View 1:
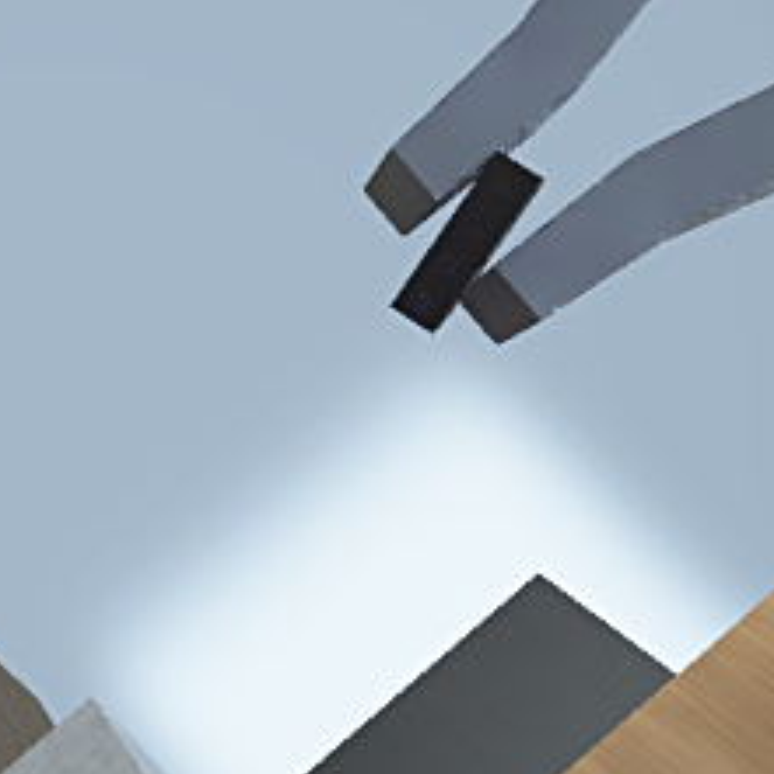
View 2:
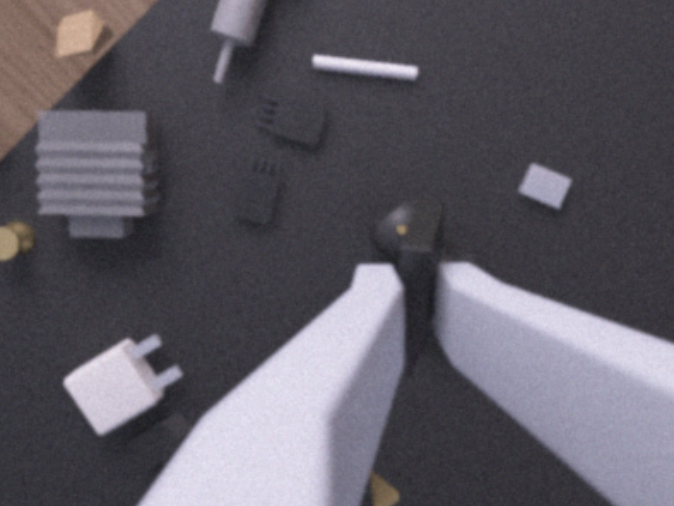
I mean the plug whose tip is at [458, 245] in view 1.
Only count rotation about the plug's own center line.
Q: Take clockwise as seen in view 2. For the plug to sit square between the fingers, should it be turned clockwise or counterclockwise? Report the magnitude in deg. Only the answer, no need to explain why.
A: Counterclockwise, 16°

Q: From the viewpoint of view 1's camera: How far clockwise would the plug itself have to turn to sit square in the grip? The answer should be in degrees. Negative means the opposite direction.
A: 16

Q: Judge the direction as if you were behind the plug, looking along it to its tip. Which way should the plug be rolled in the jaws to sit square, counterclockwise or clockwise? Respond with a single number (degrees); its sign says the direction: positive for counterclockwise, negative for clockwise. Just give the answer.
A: 16

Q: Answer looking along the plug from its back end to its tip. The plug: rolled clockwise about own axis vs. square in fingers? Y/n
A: Yes
